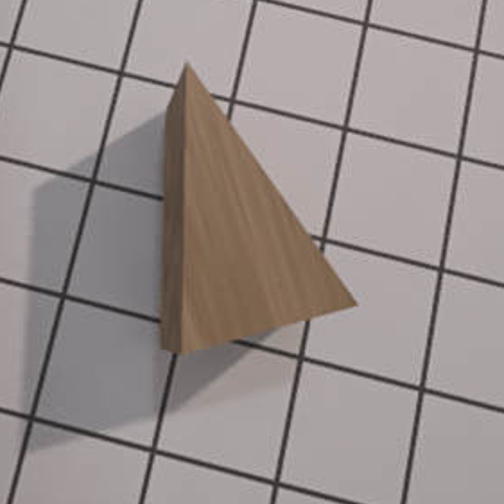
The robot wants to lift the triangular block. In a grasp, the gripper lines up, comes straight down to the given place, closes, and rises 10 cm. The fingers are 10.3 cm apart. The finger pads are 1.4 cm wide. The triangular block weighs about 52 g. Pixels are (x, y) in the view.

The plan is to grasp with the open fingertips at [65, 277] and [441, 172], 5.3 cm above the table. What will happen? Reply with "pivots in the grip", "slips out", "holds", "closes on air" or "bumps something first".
closes on air
